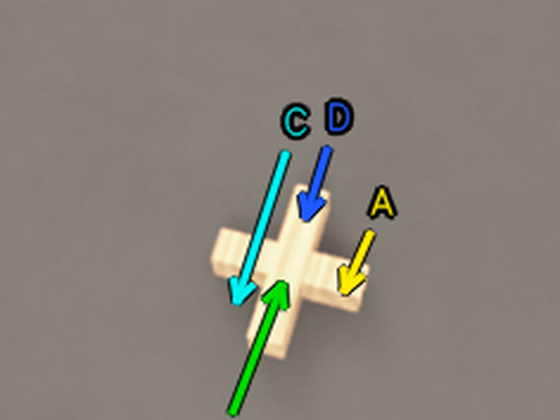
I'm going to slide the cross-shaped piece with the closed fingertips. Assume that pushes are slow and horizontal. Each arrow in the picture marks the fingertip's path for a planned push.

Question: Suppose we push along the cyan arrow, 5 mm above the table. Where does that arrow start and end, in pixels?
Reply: From (285, 153) to (237, 300)

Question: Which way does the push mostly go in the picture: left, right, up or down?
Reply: down

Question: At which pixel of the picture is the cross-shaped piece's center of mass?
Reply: (290, 270)

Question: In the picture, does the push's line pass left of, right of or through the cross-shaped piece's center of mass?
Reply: Left of it

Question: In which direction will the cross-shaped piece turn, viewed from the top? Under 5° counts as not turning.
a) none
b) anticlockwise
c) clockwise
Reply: b
